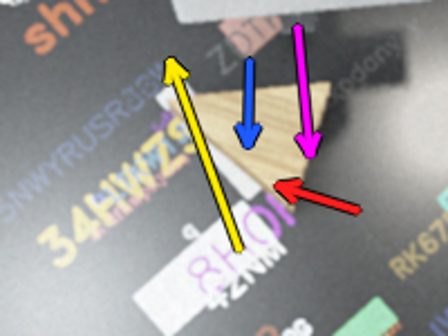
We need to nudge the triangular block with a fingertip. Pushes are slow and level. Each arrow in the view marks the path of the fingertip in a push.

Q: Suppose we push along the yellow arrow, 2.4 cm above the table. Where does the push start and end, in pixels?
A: From (239, 249) to (170, 61)

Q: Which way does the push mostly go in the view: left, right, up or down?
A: up

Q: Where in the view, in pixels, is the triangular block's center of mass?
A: (262, 135)

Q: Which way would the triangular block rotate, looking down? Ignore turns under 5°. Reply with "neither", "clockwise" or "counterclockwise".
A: clockwise
